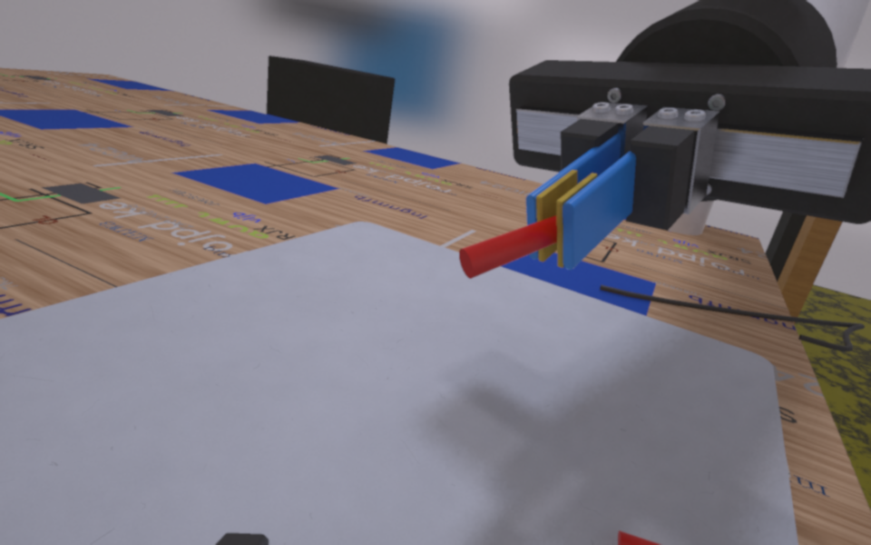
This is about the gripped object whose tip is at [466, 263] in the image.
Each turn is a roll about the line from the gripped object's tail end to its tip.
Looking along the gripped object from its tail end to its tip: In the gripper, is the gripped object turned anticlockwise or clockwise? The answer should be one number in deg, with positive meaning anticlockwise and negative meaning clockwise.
-28
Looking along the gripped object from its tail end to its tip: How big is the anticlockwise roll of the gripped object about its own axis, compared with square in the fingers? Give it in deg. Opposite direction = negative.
-28
